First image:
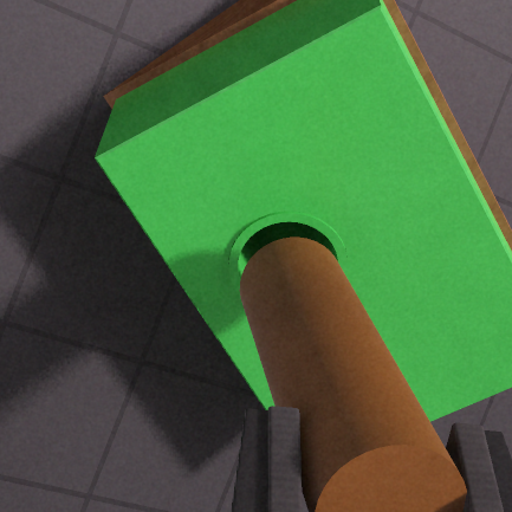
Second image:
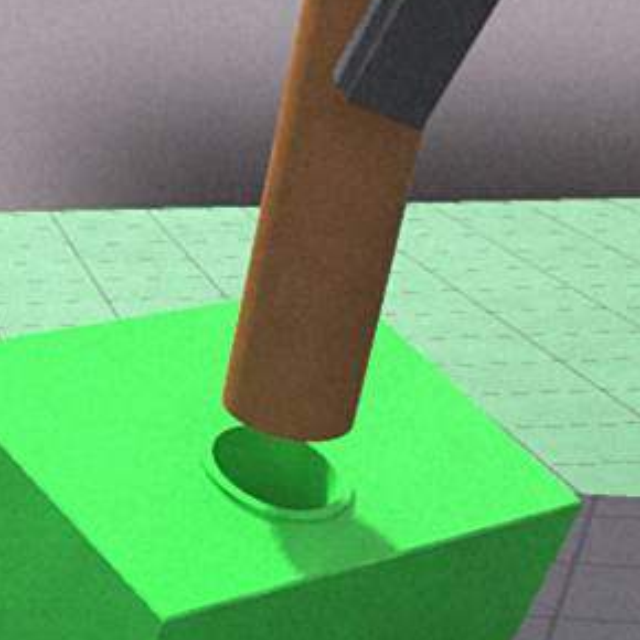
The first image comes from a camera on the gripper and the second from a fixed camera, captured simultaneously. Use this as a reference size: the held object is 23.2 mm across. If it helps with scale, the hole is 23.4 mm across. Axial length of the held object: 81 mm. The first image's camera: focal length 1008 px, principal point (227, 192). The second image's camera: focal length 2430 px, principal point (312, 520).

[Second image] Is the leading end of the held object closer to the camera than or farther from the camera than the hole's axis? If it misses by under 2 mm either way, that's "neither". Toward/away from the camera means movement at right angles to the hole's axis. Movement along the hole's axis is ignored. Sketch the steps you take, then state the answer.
The second image: tip at (288, 409), hole at (276, 467)
The first image: tip at (291, 285), hole at (288, 266)
Let g be the gap along the axis, d the offset away from the second image's camera, and s the offset to the right in the second image
s ≈ -2.0 mm
In the second image it looks 9.9 mm out along the axis: 0.84 g + 0.54 d = 9.9
In the first image it looks 0.5 mm across the axis (right is positive): 0.89 d - 0.46 s = 0.5
Solving: g = 12.1 mm, d = -0.5 mm
Answer: neither

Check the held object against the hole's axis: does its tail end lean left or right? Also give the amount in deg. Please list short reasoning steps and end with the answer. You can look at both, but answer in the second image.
Tip at (288, 409)
50 mm back along its center line: (349, 135)
If it were straight, that would be at (390, 161)
The difference has a component of 49.1 px left
At about 6.26 px/mm, that's 49.1 / 6.26 = 7.8 mm
Its tail end leans asin(7.8 / 50) = 9° that way, so its tip points right
Answer: 9° left

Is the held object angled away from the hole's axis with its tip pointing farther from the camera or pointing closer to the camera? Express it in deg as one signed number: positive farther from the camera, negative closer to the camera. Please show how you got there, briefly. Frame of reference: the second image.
If it were straight, the held object would be seen about 58° from end-on
It's seen about 64° from end-on
Its tail end leans 64 - 58 = 6° farther from the camera, so its tip points closer to the camera
Answer: -6
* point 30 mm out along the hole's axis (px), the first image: (292, 338)
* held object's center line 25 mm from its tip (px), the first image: (314, 337)
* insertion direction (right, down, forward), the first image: [0.03, -0.43, 0.90]
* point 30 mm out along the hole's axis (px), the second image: (334, 327)
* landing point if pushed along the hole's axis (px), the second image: (265, 464)
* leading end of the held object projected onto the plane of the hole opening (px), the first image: (289, 259)

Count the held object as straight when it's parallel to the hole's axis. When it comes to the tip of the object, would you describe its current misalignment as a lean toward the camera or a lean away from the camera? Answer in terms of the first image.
Away

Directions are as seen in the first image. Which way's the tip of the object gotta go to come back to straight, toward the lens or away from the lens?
Toward

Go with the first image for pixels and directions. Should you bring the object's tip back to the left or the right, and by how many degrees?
The right, 9°
